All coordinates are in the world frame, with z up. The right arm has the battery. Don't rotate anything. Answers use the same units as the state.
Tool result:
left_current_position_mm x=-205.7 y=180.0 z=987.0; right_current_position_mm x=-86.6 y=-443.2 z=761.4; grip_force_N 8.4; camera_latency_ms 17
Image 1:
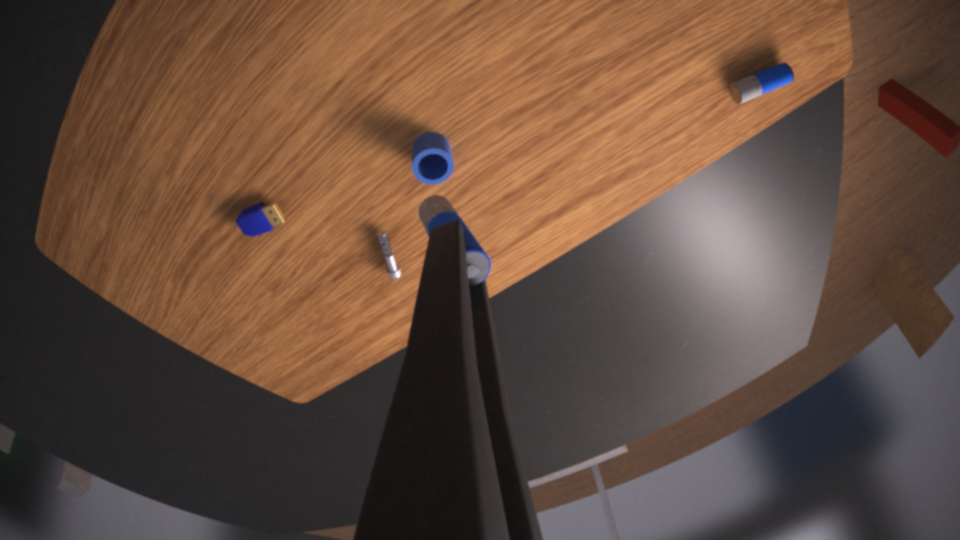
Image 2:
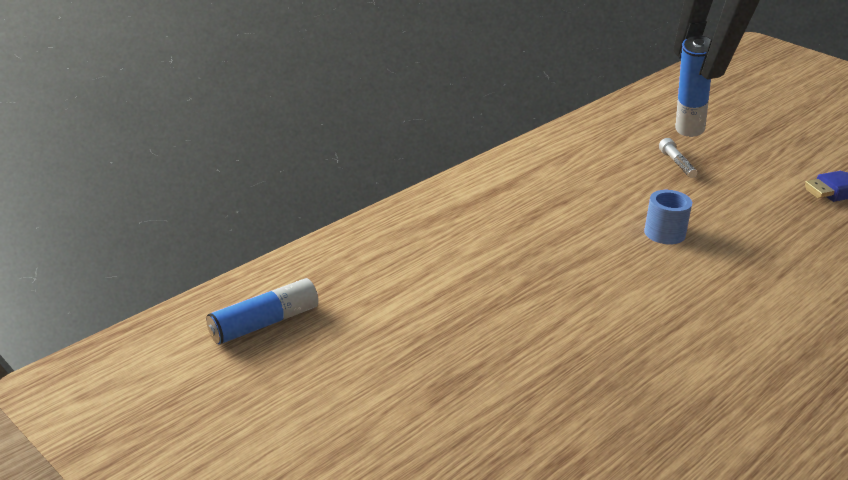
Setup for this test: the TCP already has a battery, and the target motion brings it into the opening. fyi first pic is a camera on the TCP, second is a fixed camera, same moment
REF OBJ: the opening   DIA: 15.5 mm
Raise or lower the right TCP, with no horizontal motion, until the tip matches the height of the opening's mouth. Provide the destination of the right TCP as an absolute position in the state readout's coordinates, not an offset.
x=-86.6 y=-443.2 z=718.1

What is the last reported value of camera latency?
17 ms
